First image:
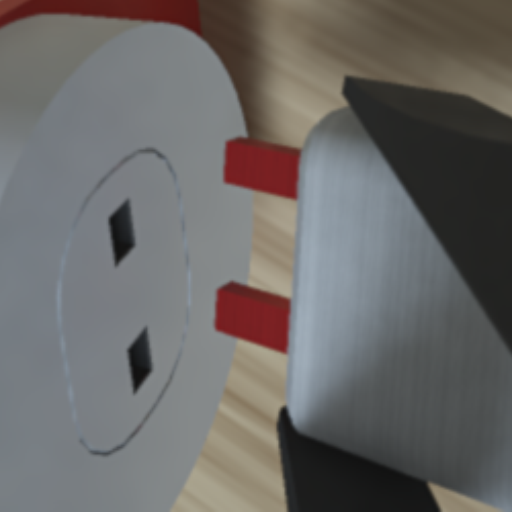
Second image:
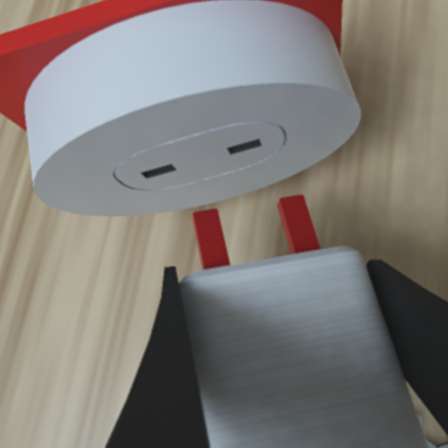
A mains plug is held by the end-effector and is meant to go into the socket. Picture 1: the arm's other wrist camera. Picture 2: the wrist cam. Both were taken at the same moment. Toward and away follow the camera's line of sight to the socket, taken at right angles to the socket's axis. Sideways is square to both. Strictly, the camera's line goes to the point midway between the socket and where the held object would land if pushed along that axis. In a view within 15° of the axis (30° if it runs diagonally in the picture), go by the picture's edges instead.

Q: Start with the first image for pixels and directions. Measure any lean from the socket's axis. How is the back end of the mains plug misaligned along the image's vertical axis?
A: Tilted down
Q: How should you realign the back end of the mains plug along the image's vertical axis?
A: Tilt it up
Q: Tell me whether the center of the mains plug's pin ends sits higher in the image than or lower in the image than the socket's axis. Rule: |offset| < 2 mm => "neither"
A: higher
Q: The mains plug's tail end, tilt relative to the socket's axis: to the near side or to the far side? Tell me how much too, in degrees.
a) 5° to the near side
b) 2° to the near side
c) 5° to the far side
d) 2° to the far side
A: a
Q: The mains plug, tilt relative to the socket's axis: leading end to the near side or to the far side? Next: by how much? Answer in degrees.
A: far side, 5°
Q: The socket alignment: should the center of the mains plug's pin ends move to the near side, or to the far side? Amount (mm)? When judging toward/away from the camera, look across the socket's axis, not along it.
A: near side, 3 mm
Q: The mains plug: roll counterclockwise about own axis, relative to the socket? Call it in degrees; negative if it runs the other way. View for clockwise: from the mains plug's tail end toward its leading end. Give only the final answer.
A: -17
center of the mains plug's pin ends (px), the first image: [224, 231]
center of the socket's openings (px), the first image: [131, 297]
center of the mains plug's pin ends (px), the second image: [247, 205]
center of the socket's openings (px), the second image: [201, 159]
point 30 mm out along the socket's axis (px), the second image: [231, 283]
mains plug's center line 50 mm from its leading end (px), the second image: [305, 431]
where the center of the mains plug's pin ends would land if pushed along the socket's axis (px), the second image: [235, 162]
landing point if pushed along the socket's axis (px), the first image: [158, 218]
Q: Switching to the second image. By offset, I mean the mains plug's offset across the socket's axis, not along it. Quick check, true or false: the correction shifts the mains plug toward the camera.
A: True
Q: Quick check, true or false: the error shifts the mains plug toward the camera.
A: False
